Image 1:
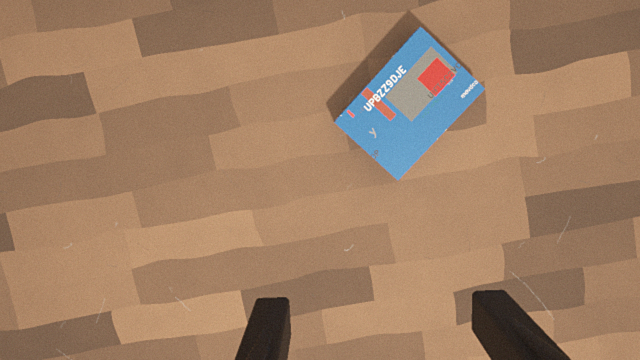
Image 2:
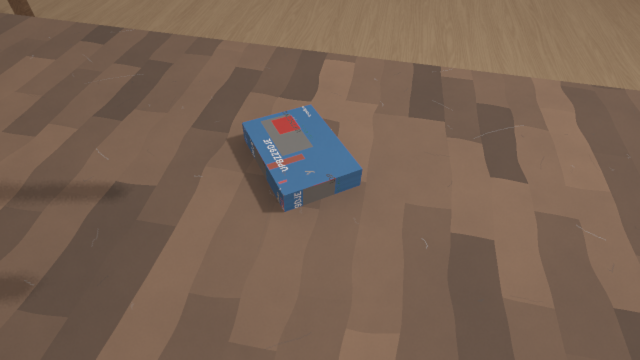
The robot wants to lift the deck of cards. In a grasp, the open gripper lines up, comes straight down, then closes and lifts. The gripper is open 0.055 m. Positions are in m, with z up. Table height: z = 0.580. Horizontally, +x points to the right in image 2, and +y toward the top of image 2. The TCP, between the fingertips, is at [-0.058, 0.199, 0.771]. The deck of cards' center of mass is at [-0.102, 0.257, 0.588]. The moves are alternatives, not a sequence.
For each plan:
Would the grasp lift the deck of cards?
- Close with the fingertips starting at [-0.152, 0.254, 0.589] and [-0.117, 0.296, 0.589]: No
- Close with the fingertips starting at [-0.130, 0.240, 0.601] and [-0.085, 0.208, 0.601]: No
